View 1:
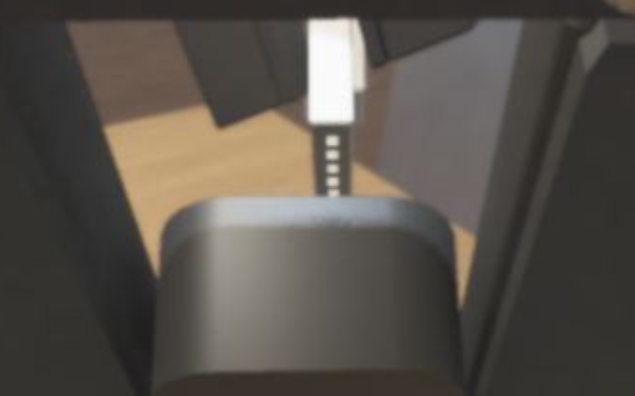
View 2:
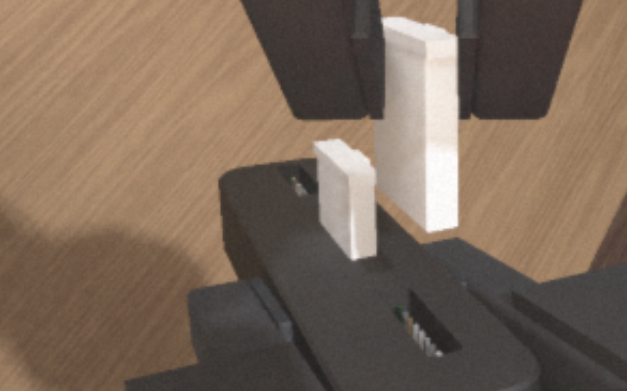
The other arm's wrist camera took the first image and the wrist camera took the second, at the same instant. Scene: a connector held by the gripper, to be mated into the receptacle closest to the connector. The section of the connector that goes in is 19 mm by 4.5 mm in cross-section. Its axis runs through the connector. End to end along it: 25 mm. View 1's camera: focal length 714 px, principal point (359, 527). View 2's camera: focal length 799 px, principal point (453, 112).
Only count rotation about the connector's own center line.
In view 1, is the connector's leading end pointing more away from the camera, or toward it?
Toward

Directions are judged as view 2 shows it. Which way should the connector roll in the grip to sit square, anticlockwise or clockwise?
Clockwise

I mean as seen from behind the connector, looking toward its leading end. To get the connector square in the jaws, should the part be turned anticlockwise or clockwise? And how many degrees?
Clockwise, 25°
